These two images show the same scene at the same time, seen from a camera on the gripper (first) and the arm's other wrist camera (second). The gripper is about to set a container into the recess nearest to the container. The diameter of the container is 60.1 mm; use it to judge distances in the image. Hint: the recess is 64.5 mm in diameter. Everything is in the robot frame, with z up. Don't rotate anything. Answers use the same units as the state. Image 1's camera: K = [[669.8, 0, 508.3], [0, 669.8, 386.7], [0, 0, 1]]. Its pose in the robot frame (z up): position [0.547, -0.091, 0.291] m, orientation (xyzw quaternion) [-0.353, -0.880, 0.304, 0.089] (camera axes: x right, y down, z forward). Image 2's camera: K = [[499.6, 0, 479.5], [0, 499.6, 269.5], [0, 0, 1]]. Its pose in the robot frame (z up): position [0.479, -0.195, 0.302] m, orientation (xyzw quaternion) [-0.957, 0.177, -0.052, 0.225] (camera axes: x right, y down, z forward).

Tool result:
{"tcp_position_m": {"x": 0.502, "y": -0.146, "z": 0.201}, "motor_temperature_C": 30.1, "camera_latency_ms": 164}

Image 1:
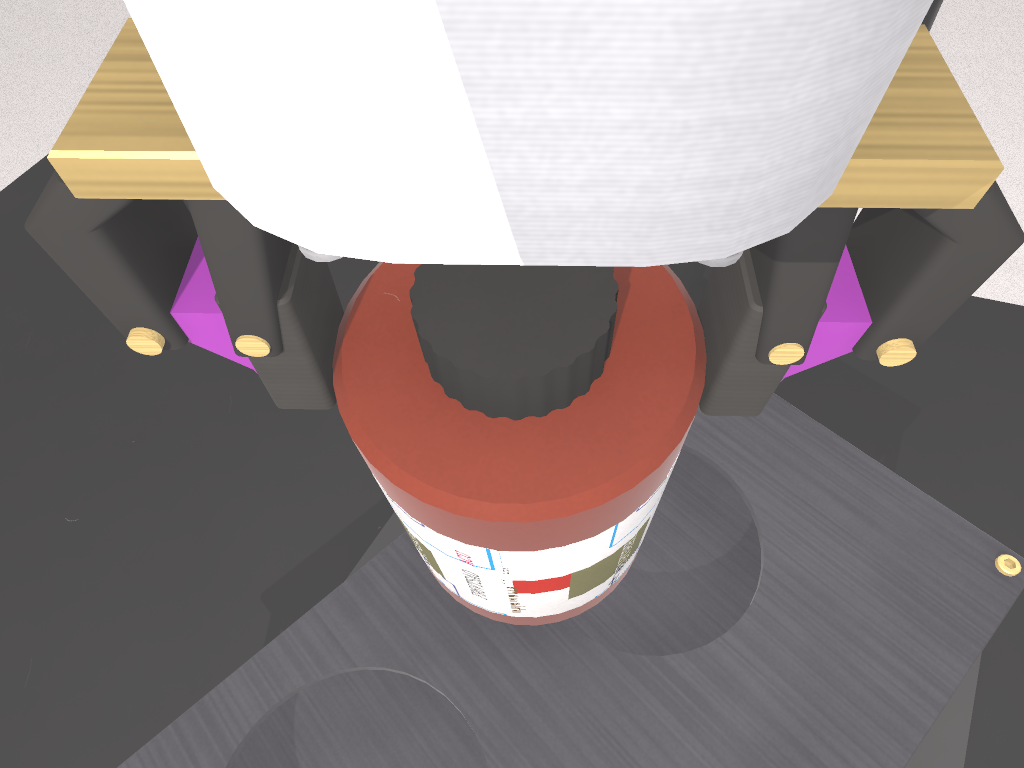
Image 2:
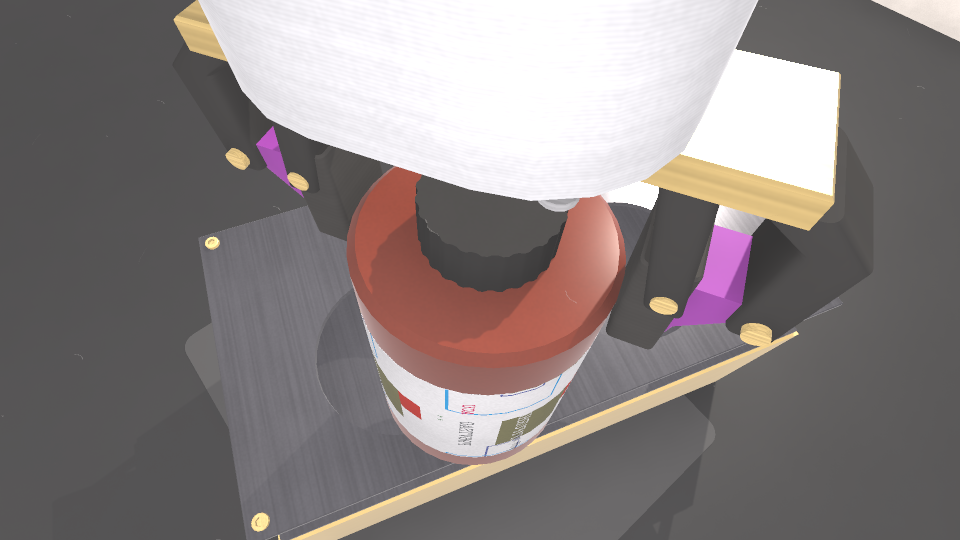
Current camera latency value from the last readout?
164 ms
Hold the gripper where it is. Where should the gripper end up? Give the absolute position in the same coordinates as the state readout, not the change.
{"x": 0.502, "y": -0.146, "z": 0.201}
